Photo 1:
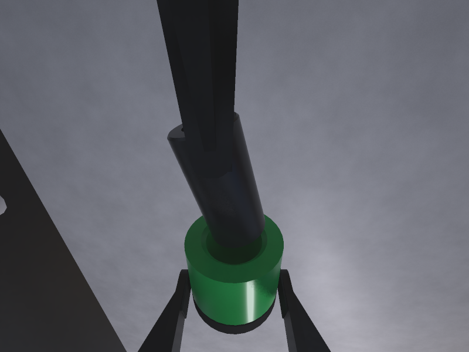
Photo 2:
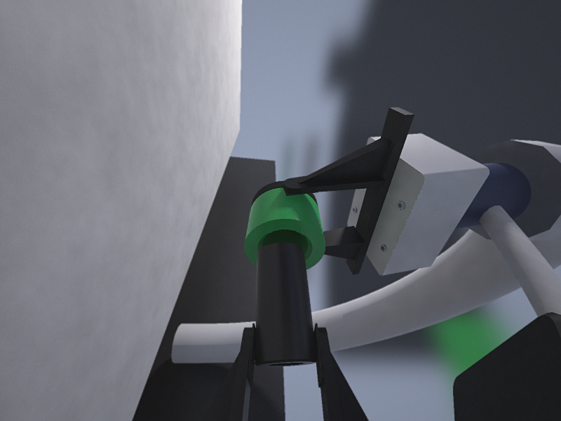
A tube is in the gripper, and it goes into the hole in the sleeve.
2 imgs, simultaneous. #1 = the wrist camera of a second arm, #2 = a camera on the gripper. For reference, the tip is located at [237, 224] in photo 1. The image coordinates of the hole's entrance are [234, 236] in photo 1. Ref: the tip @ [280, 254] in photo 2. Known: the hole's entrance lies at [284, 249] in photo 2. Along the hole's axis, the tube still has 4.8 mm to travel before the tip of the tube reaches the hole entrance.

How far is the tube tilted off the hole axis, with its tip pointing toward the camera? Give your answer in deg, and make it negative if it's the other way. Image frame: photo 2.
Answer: 15
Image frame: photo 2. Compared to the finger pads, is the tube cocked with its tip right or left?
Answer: left
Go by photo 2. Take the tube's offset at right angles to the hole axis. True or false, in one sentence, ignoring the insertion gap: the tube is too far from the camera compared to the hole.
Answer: False, it is not too far from the camera.
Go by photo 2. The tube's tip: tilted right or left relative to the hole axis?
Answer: left
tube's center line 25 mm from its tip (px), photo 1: [221, 177]
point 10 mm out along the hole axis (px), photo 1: [233, 218]
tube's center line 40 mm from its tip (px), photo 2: [285, 345]
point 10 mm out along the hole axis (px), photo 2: [285, 264]
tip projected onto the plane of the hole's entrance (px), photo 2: [280, 247]
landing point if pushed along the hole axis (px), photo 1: [237, 232]
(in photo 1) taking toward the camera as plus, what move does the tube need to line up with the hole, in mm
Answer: +2.2 mm
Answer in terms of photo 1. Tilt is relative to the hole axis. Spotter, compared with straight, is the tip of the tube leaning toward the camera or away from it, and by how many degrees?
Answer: Away from the camera, 3°
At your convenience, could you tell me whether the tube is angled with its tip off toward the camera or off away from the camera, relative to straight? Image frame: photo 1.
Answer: Away
